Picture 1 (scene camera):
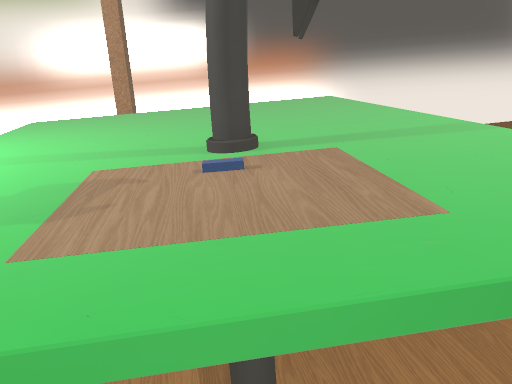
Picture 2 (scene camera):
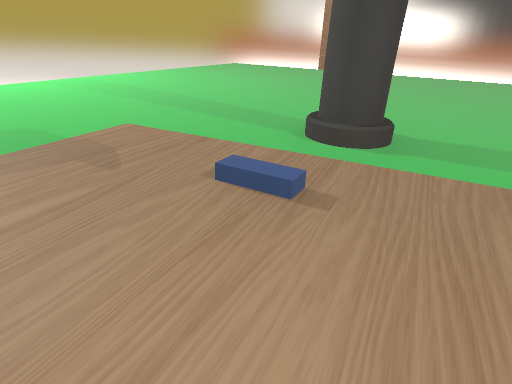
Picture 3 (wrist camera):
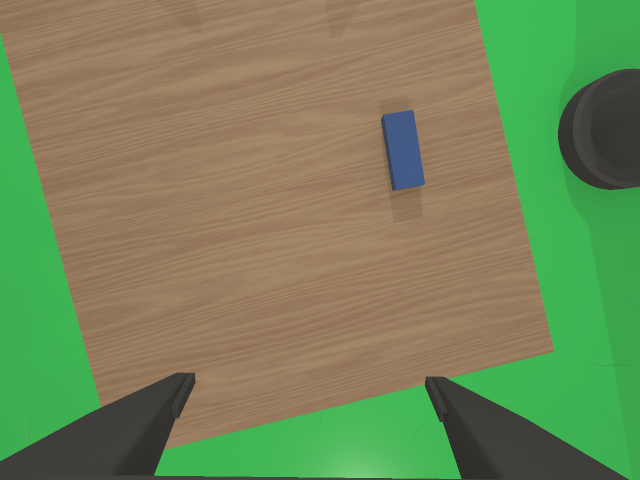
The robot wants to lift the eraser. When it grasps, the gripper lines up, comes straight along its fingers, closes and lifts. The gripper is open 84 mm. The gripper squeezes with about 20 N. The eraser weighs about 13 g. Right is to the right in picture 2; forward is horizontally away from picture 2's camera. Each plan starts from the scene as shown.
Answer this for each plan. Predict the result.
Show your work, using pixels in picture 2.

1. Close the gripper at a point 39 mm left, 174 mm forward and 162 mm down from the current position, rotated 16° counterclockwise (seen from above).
Open fingertips: [246, 175] and [286, 146]
Their height above the table: 3 mm
Way in: a finger hits the eraser at [252, 163].
Answer: A finger hits the eraser on the way in.

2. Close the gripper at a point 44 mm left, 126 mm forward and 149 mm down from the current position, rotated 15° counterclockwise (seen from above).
Open fingertips: [234, 182] and [286, 147]
Their height above the table: 16 mm
Way in: clear.
Between the pads: nothing. They close 3 mm short of it.
Answer: The fingers miss it, and close on air.

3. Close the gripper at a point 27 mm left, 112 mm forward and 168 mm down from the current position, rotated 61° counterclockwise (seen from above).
Open fingertips: [264, 174] and [322, 227]
Their height above the table: -2 mm
Way in: a finger hits the table at [327, 224].
Answer: A finger hits the table on the way in.
